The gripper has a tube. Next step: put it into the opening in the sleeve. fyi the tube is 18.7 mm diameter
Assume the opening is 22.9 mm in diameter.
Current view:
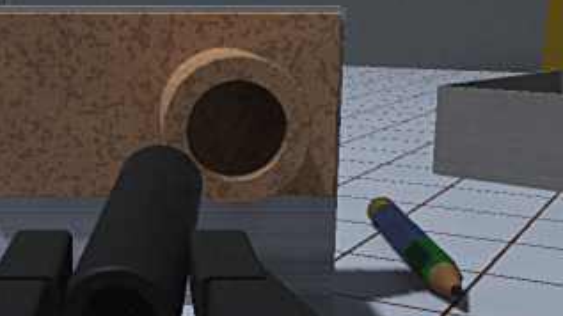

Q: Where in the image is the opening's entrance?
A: (237, 130)
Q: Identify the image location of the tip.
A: (160, 185)
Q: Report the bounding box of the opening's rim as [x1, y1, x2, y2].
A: [186, 80, 287, 180]
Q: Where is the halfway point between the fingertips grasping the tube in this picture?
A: (131, 259)
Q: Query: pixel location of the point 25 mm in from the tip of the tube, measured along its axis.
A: (147, 226)
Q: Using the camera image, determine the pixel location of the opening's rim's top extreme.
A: (238, 80)
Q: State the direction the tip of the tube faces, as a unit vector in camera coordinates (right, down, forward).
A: [0.11, -0.31, 0.94]
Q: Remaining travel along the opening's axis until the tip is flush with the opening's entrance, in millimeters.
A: Hard to tell when looking along the axis: roughly 0 to 19 mm. A side view would help.
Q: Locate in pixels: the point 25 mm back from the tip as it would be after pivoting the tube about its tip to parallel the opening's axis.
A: (162, 211)
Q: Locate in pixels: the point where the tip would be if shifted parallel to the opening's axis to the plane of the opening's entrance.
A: (159, 179)
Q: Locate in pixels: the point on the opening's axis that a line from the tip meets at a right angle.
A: (240, 135)
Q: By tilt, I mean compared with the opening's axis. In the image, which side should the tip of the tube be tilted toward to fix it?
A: Left
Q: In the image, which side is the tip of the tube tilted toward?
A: Right
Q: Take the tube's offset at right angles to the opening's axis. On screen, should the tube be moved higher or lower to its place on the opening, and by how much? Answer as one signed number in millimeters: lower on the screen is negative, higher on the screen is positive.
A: +11 mm
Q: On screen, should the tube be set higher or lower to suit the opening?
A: higher
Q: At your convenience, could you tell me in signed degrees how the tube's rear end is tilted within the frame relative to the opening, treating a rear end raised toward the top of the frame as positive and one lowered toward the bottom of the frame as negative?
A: -7°
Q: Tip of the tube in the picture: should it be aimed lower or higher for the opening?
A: lower
